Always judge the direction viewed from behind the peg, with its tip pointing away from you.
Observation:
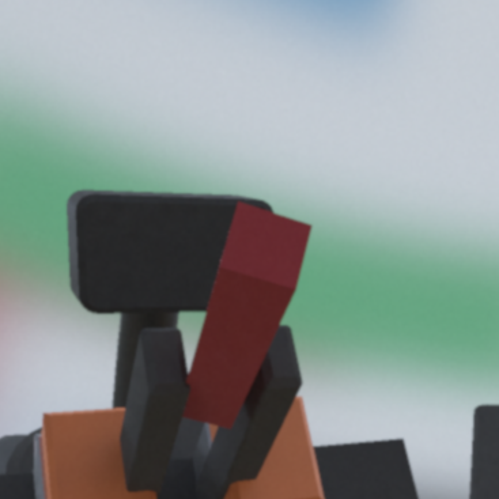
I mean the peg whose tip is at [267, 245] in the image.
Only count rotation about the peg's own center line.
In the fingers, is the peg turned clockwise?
no

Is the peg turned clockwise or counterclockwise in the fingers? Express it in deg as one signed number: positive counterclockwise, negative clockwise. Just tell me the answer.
21
